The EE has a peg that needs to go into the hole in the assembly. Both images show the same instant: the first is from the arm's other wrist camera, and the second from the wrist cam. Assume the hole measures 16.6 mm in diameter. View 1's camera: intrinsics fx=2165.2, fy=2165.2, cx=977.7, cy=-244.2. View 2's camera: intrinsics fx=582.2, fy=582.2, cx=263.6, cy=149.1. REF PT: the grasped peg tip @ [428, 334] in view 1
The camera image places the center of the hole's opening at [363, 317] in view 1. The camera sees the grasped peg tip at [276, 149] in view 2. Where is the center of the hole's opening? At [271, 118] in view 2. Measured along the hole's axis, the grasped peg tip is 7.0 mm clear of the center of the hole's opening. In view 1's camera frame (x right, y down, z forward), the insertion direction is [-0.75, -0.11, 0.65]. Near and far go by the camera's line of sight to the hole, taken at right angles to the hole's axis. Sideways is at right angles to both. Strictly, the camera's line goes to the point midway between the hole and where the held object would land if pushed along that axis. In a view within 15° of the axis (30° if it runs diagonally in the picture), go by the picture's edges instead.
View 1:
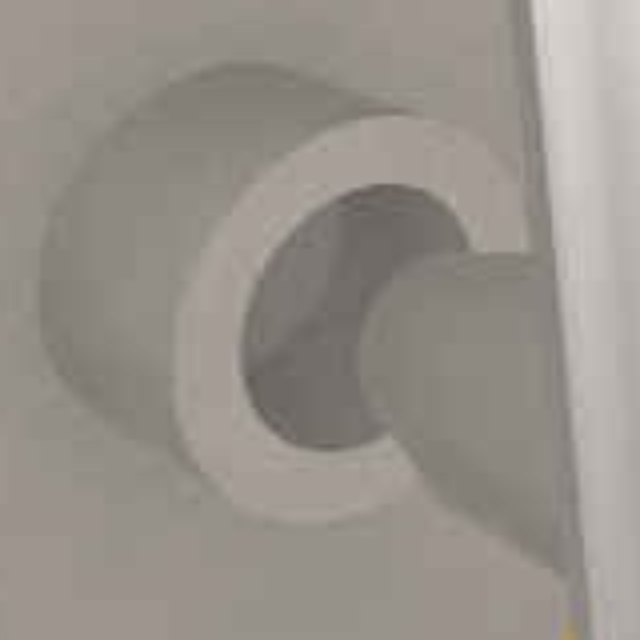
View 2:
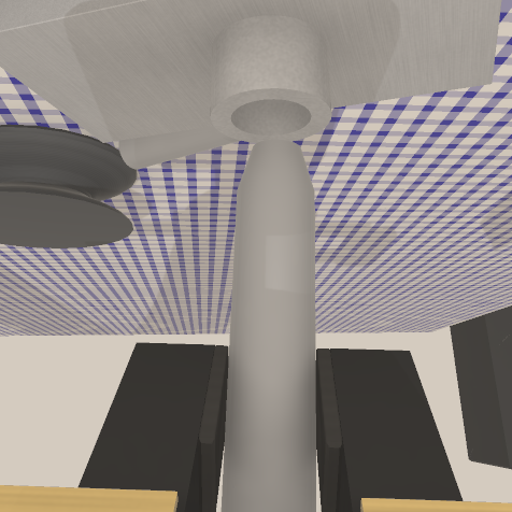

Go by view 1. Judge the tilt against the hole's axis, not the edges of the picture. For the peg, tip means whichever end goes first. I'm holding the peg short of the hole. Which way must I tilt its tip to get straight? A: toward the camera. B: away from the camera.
B
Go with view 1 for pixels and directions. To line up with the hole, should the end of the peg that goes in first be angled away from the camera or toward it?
away
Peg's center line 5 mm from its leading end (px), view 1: [480, 361]
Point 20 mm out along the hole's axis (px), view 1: [567, 416]
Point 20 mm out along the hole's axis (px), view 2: [273, 211]
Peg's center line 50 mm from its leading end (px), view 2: [270, 422]
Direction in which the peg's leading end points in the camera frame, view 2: [0.03, -0.92, 0.39]
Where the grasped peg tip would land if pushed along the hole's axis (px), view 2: [275, 118]
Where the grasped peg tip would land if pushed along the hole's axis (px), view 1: [361, 302]
